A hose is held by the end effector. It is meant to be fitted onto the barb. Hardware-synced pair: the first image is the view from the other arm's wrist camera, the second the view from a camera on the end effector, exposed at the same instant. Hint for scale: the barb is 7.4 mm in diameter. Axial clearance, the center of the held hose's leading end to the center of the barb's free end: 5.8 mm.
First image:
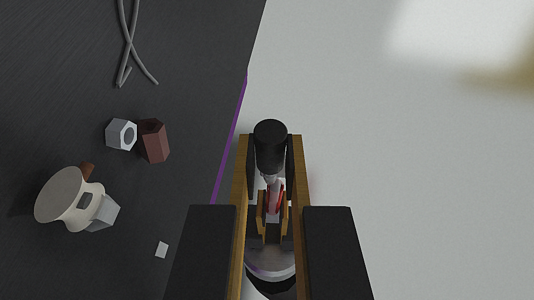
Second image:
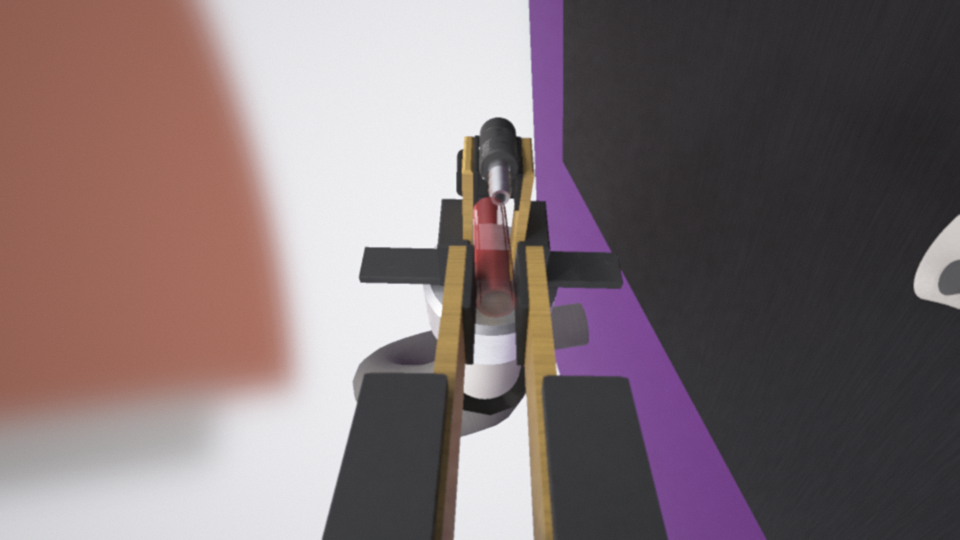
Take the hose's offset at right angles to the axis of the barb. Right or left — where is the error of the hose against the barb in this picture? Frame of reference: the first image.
Right
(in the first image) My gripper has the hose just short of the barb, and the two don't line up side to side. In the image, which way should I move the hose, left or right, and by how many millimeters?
Left, 3.3 mm
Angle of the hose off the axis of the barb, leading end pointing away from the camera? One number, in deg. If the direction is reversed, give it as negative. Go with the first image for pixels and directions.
-1
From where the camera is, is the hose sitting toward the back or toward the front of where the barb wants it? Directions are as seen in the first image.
front
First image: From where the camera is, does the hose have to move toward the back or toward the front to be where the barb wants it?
back
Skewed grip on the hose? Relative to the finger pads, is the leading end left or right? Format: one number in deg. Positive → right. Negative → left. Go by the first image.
3
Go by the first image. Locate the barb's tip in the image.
(269, 180)
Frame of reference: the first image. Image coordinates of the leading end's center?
(275, 185)
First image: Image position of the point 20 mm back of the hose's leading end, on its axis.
(273, 198)
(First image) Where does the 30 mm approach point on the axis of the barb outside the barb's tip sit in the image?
(269, 200)
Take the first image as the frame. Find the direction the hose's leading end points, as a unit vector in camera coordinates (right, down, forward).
[0.03, -0.53, -0.84]
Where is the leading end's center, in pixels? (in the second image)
(489, 210)
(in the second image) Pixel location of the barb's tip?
(500, 198)
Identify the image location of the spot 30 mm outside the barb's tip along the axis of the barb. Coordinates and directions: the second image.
(503, 260)
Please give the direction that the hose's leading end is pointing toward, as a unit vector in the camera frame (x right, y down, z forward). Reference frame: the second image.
[-0.02, -0.65, 0.76]
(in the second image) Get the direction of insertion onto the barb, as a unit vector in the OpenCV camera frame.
[0.01, -0.67, 0.74]
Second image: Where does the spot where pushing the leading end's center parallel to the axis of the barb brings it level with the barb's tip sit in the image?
(489, 200)
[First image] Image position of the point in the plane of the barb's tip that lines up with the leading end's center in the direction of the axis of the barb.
(275, 181)
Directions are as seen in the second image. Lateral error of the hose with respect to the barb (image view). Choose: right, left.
Left
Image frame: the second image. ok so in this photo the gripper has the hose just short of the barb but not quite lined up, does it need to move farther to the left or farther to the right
farther to the right
